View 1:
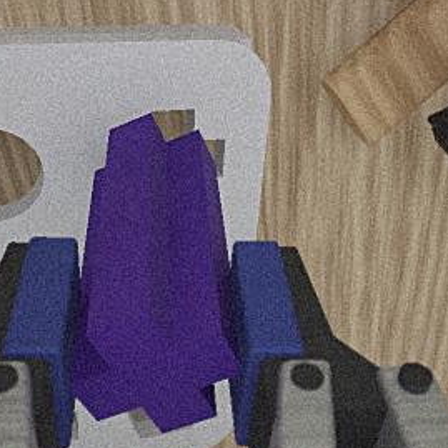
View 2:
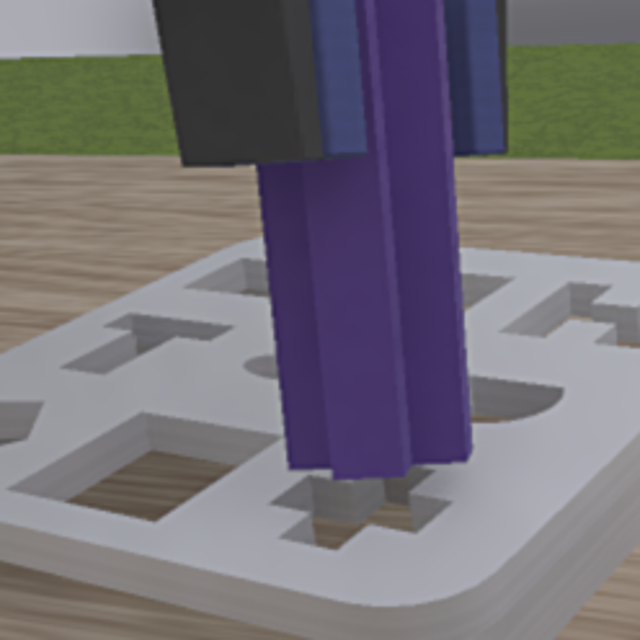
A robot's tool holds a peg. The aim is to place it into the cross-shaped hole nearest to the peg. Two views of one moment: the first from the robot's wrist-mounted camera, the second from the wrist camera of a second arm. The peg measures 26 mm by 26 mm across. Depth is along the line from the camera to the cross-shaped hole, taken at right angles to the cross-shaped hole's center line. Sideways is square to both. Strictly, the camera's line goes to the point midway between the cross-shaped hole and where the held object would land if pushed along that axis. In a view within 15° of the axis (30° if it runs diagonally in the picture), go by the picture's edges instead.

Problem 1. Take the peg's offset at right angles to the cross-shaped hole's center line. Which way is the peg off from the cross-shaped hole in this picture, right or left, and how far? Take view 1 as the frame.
Left, 4.0 mm

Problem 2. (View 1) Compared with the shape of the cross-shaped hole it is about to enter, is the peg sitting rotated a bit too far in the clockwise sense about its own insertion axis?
No

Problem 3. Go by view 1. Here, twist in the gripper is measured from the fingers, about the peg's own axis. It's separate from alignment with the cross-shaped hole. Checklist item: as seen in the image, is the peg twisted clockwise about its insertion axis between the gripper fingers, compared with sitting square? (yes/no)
No

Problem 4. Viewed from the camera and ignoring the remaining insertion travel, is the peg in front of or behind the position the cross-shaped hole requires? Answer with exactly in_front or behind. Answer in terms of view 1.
in_front

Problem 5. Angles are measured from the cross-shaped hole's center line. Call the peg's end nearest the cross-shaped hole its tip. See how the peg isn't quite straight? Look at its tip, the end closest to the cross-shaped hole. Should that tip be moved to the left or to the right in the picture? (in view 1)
Left

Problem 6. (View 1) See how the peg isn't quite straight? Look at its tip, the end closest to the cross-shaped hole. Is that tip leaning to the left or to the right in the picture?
Right

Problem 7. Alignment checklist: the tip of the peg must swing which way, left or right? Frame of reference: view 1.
left
